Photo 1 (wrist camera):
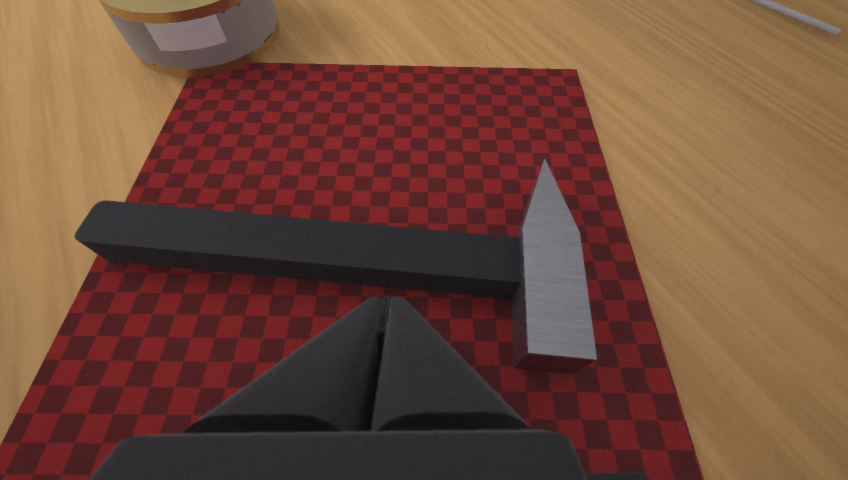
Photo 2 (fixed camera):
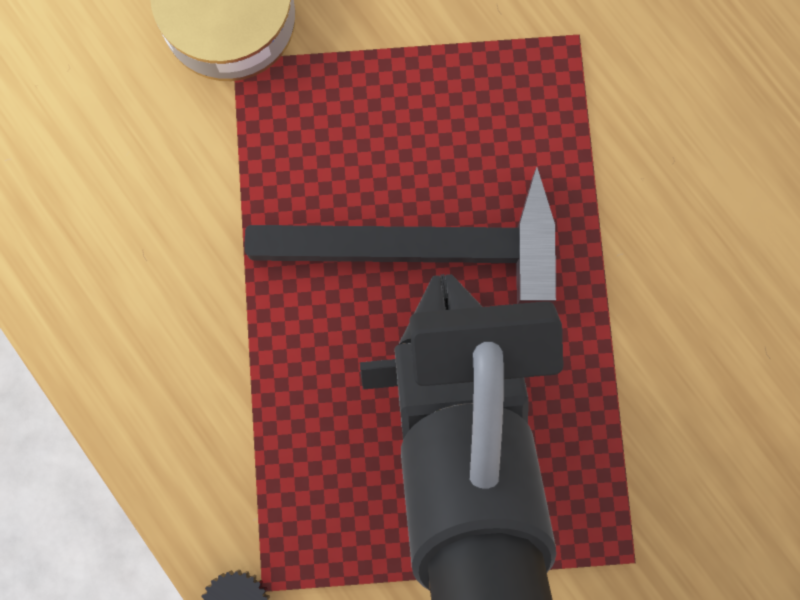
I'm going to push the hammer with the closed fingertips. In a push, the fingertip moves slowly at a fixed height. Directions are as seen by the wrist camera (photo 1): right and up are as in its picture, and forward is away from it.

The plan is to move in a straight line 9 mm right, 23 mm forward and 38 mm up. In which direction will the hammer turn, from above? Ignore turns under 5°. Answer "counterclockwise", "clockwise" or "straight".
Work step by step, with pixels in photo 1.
The push goes from (387, 317) to (413, 213).
In photo 1, it goes mostly up.
The center of mass is at (515, 271).
The push's line passes left of the center of mass.
Pushing up, left of the center of mass, turns it clockwise.
Answer: clockwise
